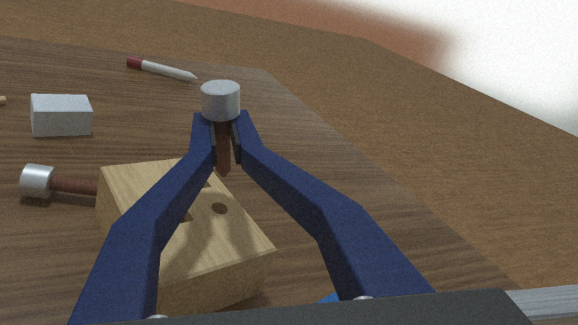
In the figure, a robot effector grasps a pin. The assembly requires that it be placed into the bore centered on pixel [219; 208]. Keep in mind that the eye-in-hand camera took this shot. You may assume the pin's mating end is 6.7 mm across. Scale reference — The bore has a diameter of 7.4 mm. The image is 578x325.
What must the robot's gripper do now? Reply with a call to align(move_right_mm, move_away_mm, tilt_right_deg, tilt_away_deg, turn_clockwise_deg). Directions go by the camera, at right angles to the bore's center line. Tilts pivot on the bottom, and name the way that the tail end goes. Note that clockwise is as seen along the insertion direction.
align(2.5, -9.2, 16, 4, 0)
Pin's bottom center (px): (223, 176)
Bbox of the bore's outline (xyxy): [211, 202, 228, 214]
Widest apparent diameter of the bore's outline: 17 px
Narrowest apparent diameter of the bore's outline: 11 px
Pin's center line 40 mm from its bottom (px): (220, 92)
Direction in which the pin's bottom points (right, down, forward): [0.04, 0.88, 0.47]
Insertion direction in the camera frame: [-0.25, 0.87, 0.43]
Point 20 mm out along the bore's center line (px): (231, 170)
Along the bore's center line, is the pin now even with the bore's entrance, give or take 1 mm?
No
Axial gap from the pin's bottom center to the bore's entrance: 9.8 mm
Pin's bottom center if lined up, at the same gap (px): (225, 190)
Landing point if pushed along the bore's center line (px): (218, 194)
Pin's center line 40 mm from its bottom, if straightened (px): (249, 94)
